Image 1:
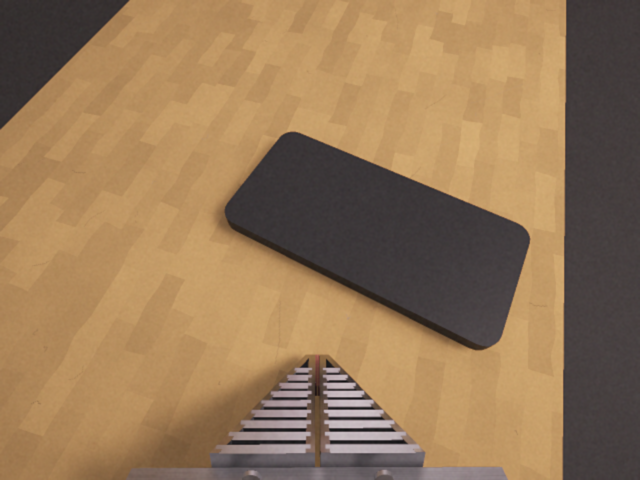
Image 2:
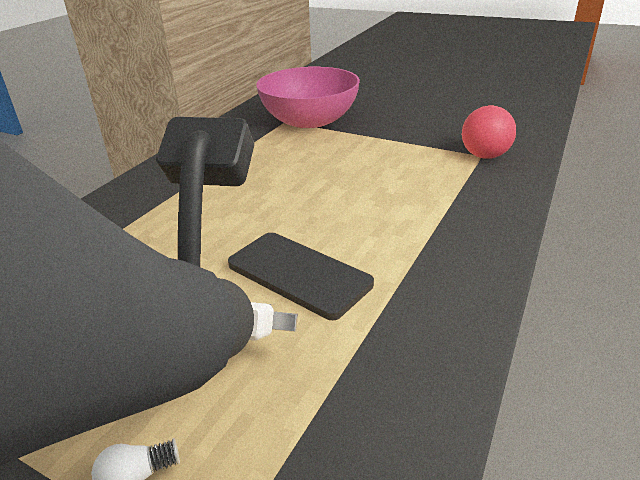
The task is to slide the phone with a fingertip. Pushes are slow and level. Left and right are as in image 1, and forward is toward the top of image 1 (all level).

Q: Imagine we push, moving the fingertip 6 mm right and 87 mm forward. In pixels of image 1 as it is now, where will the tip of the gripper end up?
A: (329, 185)

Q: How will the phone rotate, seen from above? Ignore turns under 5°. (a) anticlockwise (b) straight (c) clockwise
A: c

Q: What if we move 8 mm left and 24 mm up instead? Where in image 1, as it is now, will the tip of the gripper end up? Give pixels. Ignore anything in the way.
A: (294, 345)

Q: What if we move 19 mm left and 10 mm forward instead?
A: (270, 333)

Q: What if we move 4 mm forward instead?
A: (317, 349)

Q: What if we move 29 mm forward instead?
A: (318, 291)

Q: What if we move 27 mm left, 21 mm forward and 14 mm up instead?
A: (251, 297)
